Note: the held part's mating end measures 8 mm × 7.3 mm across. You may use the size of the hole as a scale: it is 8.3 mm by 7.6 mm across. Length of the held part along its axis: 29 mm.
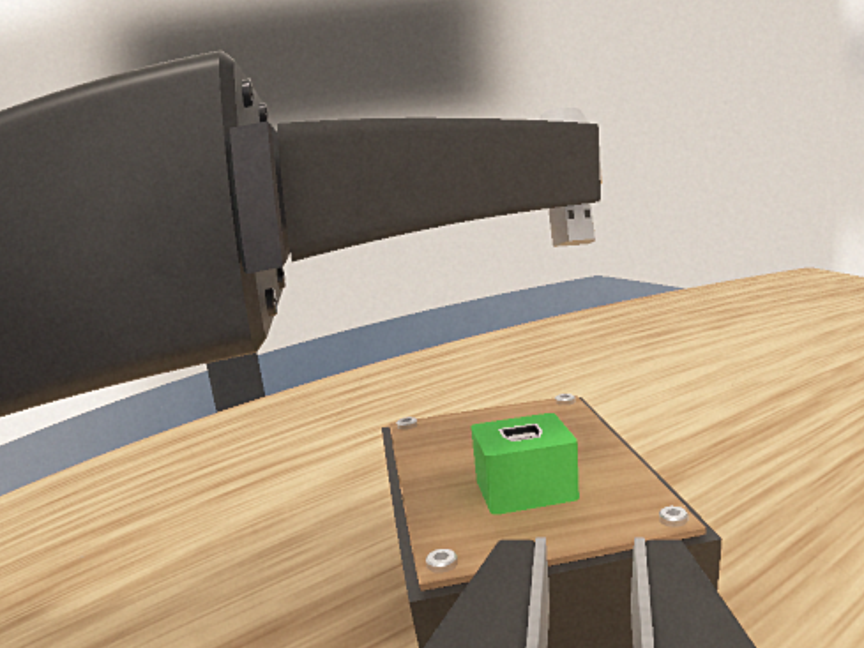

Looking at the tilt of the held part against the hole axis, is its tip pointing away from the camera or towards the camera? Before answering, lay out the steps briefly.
If it were straight, the held part would be seen about 84° from end-on
It's seen about 96° from end-on
Its tail end leans 96 - 84 = 12° away from the camera, so its tip points towards the camera
=> Towards
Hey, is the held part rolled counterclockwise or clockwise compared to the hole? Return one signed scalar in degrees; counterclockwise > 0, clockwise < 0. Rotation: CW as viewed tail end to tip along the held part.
3
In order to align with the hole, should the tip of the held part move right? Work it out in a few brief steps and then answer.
Tip at (576, 243), hole at (521, 432)
Gap along the axis ≈ 44.4 mm
Pushed straight in, it lands at (582, 438)
Its miss has a component of 60.1 px right
Scale that way ≈ 4.31 px/mm
Offset = 60.1 / 4.31 = 13.9 mm
=> No
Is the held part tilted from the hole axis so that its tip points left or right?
Right
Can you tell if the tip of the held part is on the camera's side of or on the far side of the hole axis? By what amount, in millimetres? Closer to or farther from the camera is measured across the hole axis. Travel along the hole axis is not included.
Camera's side, 5.4 mm
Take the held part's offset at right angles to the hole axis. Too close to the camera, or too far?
Too close.
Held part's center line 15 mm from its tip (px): (568, 174)
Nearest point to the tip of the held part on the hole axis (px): (510, 243)
